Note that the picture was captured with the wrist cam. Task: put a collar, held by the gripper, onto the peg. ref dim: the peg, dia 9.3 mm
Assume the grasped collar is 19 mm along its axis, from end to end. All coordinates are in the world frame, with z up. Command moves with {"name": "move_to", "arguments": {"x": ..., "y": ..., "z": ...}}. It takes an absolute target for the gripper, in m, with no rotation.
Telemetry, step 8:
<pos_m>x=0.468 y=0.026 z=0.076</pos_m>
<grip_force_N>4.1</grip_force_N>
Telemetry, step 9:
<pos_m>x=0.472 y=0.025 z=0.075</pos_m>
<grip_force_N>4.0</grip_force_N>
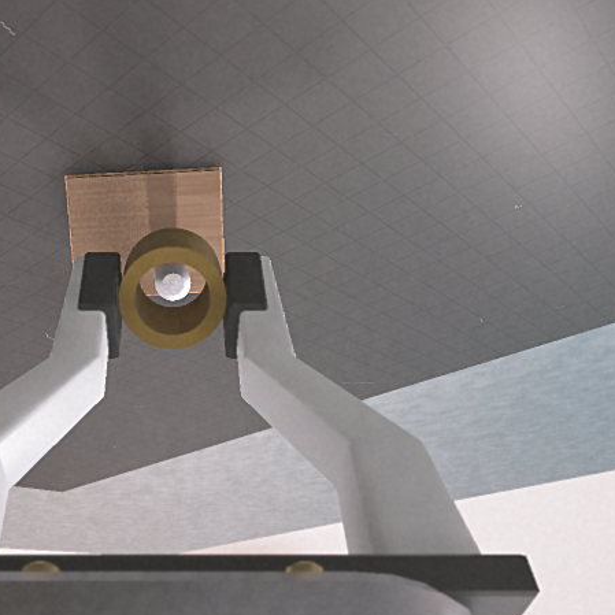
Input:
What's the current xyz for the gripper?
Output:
x=0.472 y=0.025 z=0.075
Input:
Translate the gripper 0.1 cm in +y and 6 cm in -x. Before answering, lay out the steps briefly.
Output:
Now at x=0.472 y=0.025 z=0.075
Move by x=-0.060 y=0.001 z=0.000
x: 0.472 - 0.060 = 0.412
y: 0.025 + 0.001 = 0.026
z: 0.075 + 0.000 = 0.075
So: {"name": "move_to", "arguments": {"x": 0.412, "y": 0.026, "z": 0.075}}
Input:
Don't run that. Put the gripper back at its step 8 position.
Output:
{"name": "move_to", "arguments": {"x": 0.468, "y": 0.026, "z": 0.076}}
